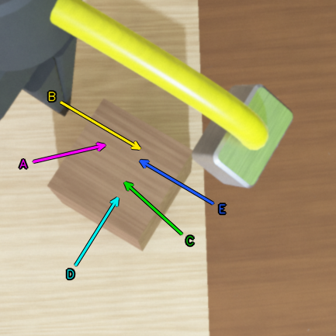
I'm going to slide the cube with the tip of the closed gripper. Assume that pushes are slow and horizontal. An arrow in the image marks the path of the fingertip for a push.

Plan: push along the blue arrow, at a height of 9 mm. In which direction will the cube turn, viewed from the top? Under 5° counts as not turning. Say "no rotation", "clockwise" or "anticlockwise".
anticlockwise
